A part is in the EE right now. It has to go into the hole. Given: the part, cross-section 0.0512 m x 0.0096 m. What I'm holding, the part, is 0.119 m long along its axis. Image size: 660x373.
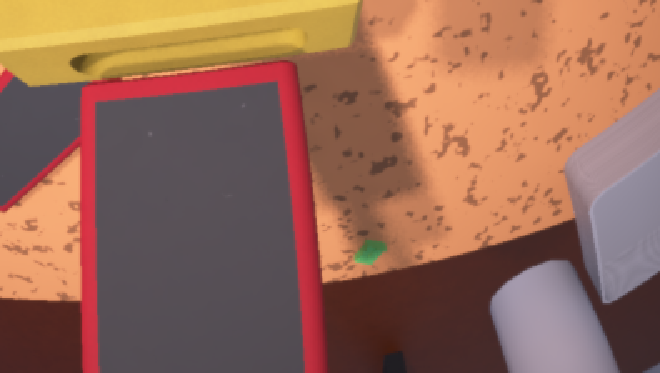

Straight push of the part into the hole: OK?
No. Shift the part 2.5 mm closer to the camera. Then push it straight in.
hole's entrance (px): (186, 54)
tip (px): (187, 78)
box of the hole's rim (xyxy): [70, 27, 307, 75]
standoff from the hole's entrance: 5.0 mm
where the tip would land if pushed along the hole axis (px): (185, 58)
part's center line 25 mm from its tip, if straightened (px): (193, 184)
